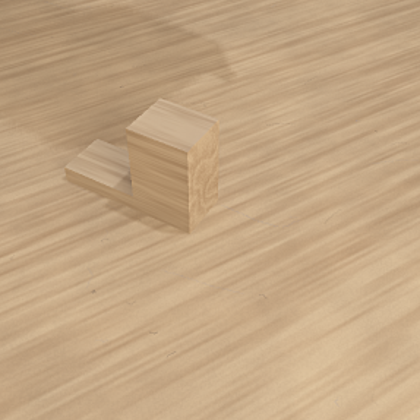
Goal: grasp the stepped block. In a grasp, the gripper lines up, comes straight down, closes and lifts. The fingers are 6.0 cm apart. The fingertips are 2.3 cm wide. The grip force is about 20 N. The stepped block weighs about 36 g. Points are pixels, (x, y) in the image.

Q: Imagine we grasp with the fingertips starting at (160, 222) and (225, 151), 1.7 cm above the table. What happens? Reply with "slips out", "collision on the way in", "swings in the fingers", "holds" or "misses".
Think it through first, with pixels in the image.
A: Way in: clear.
The fingers overlap it by 3.5 cm from their tips.
Width at the pads: 2.7 cm
Once gripped, the pads press on it head-on.
Weight: about 36 g
Center of mass: (162, 167), 1.9 cm horizontally from the middle of where it's gripped
The pads can hold that.
Answer: holds
